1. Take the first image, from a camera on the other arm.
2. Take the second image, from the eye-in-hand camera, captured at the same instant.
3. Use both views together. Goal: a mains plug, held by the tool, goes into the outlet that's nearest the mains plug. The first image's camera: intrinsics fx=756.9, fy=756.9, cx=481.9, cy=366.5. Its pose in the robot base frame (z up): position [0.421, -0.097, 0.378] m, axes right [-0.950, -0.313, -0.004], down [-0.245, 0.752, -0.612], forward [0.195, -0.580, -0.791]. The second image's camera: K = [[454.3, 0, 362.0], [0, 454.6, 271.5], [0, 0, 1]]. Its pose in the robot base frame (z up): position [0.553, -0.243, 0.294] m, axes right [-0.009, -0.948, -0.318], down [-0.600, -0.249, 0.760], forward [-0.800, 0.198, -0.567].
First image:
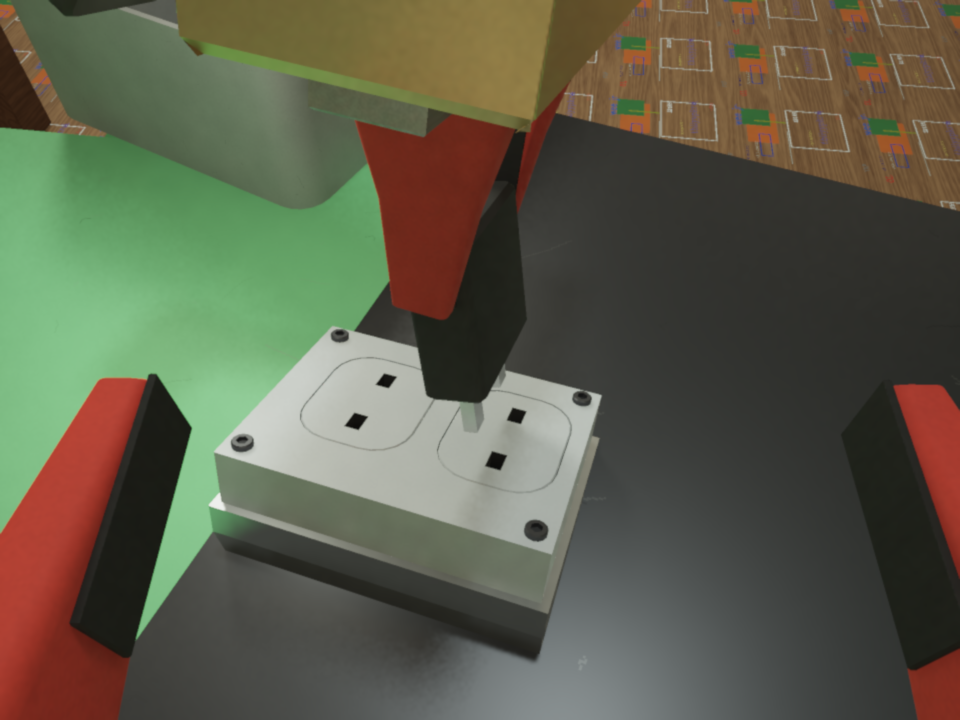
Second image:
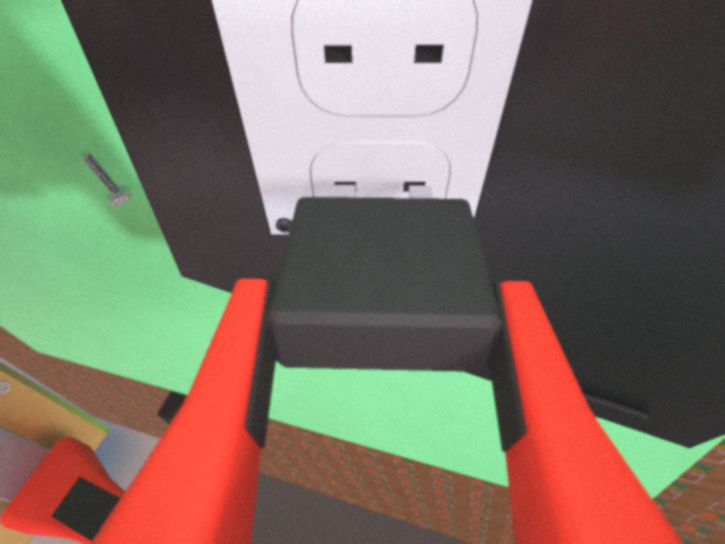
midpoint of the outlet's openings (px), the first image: (506, 437)
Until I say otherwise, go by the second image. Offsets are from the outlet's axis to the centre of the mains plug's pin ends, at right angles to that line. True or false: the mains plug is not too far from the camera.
True
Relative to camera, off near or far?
Near
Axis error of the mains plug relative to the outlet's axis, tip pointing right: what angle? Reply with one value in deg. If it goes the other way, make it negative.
+1
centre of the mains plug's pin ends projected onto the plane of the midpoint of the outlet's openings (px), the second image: (381, 168)
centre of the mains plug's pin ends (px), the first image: (486, 403)
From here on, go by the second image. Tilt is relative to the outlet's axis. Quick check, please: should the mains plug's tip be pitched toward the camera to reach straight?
Yes
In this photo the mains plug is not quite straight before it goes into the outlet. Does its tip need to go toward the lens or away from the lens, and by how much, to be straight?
Toward the lens, 12°
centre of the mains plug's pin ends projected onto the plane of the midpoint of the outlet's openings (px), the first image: (482, 429)
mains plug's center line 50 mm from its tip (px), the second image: (382, 315)
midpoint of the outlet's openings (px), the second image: (379, 186)
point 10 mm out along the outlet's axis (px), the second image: (380, 209)
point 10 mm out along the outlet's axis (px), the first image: (510, 410)
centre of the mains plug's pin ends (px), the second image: (382, 190)
